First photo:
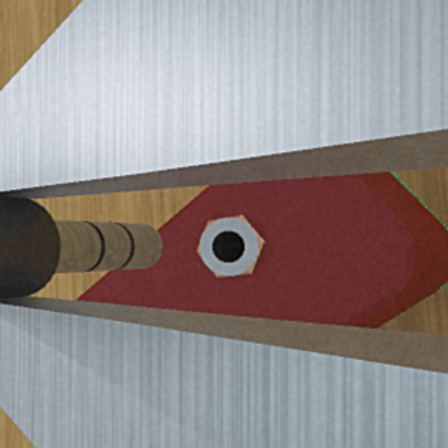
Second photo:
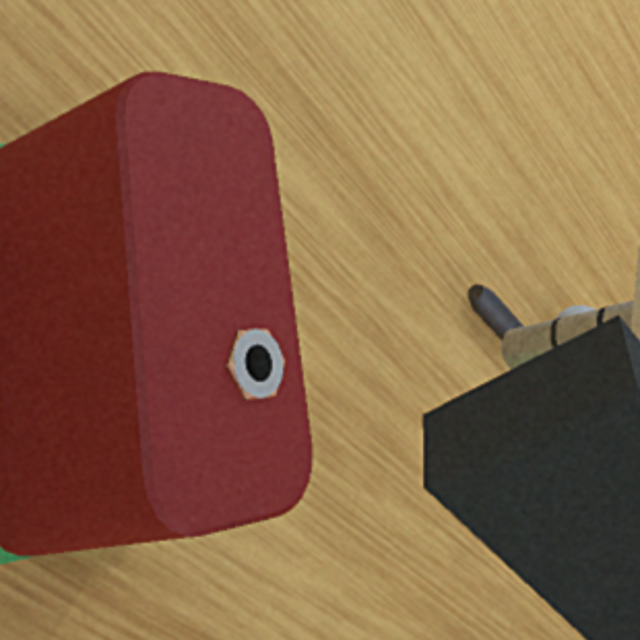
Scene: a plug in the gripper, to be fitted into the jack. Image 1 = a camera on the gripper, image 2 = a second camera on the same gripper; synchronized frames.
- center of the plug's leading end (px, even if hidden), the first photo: (144, 246)
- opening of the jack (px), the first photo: (228, 246)
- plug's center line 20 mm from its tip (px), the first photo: (67, 246)
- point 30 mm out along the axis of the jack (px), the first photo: (164, 245)
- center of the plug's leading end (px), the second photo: (510, 352)
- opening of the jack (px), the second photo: (258, 363)
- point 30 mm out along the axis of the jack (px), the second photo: (380, 332)
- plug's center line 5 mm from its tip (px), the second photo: (538, 346)
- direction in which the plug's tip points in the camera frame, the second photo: [-0.76, 0.33, 0.55]
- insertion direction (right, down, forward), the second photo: [-0.77, 0.33, 0.55]
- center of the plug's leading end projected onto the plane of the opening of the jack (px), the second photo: (236, 412)
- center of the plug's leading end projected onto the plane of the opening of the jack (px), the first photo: (282, 247)
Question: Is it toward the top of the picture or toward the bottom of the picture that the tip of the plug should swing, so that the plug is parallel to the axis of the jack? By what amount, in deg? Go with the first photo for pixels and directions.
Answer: down, 1°
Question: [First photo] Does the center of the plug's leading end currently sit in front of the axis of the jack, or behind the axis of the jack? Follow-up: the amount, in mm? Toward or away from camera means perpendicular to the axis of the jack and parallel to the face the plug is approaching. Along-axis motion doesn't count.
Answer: in front, 10.7 mm
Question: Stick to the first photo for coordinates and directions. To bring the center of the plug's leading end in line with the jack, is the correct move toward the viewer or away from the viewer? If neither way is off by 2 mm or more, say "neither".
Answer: away
